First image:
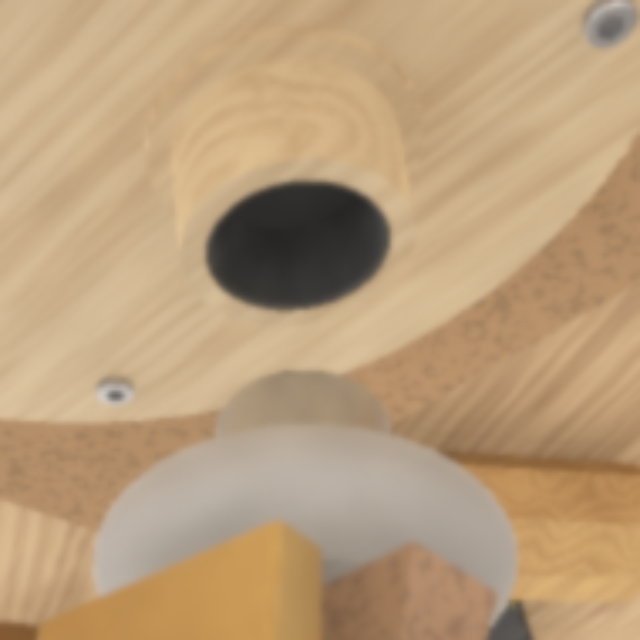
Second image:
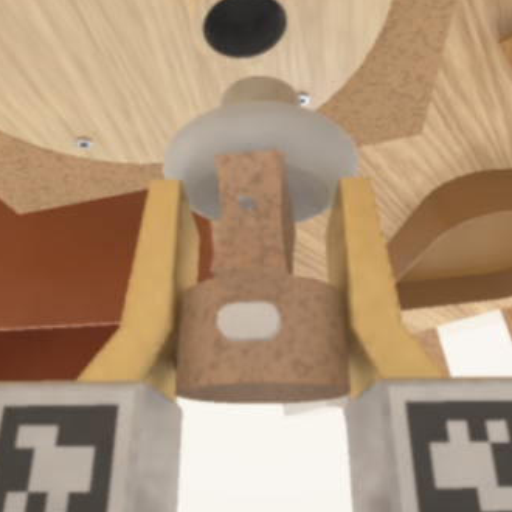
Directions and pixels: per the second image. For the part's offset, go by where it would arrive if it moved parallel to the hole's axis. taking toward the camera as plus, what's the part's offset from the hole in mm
-1.9 mm

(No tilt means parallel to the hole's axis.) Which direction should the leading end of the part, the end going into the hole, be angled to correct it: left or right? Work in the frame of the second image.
left

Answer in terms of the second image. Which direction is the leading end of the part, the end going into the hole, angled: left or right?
right
